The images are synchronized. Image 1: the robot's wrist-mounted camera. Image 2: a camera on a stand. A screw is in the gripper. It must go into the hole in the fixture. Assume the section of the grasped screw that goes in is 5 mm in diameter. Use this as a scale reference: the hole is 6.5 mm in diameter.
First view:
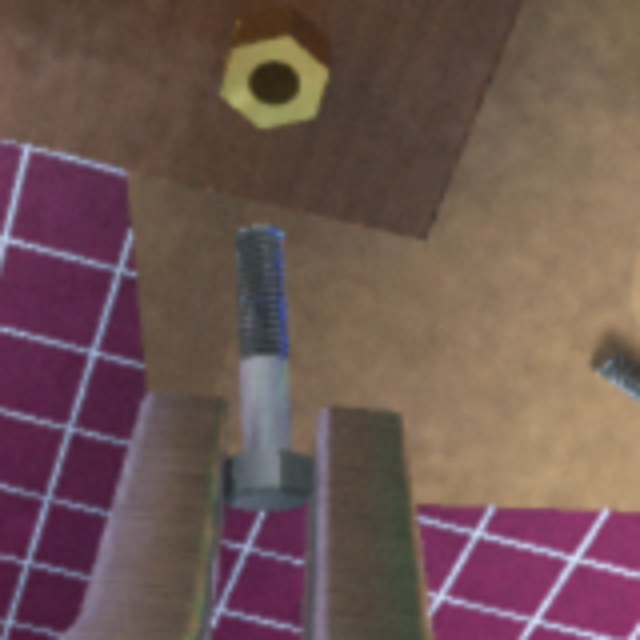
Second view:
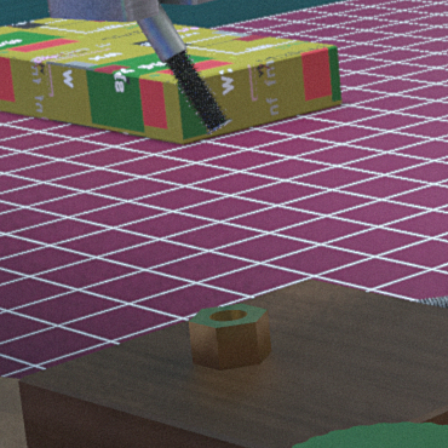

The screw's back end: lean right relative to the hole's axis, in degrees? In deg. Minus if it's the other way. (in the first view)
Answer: 7

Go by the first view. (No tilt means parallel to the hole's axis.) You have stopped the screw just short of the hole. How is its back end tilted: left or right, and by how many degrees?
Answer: Right, 7°

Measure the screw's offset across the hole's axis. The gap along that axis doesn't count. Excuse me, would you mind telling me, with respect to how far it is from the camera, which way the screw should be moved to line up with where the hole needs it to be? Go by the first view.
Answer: Farther from the camera

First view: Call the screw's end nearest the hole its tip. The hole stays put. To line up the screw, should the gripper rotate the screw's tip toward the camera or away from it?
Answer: Rotate the tip 28° away from the camera.

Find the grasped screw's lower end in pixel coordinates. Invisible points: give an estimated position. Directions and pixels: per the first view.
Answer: [259, 234]

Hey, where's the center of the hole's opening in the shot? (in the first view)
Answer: [274, 83]

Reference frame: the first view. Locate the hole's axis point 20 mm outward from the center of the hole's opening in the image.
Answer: [264, 179]

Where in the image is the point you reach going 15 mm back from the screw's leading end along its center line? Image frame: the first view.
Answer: [264, 375]

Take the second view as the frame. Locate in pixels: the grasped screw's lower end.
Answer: [219, 128]

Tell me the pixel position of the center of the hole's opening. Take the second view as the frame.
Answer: [228, 315]

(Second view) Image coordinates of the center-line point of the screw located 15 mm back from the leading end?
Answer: [170, 49]

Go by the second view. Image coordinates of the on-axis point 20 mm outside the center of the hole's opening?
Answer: [216, 201]

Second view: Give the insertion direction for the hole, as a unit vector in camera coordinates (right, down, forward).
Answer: [0.04, 0.95, 0.32]

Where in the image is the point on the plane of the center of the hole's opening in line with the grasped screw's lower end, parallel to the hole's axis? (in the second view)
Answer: [238, 317]

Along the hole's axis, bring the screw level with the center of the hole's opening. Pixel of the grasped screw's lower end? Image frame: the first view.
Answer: [276, 67]
